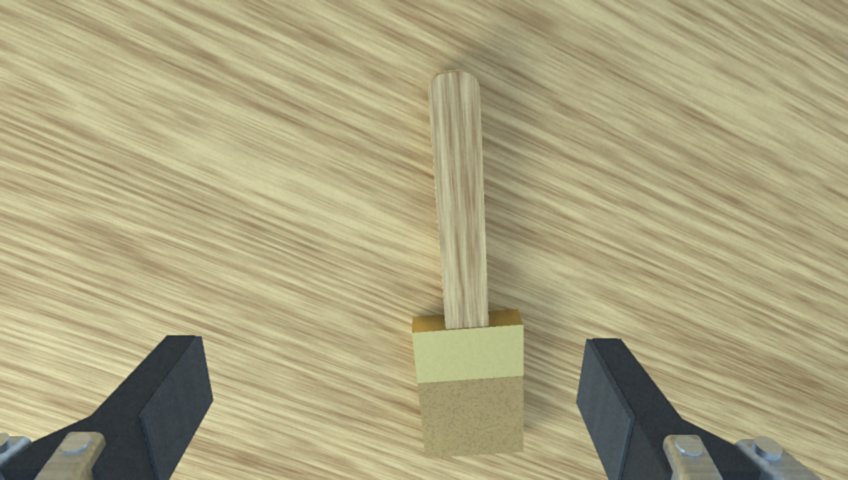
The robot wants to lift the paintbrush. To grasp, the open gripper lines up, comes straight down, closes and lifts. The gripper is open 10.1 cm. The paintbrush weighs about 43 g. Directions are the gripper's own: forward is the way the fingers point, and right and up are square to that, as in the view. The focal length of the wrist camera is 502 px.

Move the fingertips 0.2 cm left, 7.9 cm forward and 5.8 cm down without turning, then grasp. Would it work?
No.
